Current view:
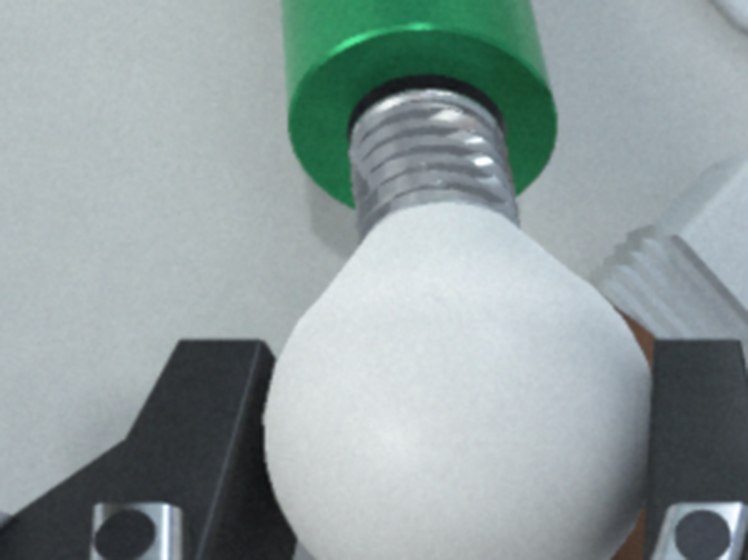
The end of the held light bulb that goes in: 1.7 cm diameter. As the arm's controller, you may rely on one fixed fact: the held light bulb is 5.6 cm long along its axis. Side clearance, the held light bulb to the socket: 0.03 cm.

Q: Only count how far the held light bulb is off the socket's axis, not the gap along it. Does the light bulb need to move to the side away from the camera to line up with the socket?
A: Yes

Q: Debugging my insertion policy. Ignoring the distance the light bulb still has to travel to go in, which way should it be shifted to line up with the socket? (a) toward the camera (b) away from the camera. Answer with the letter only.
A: b
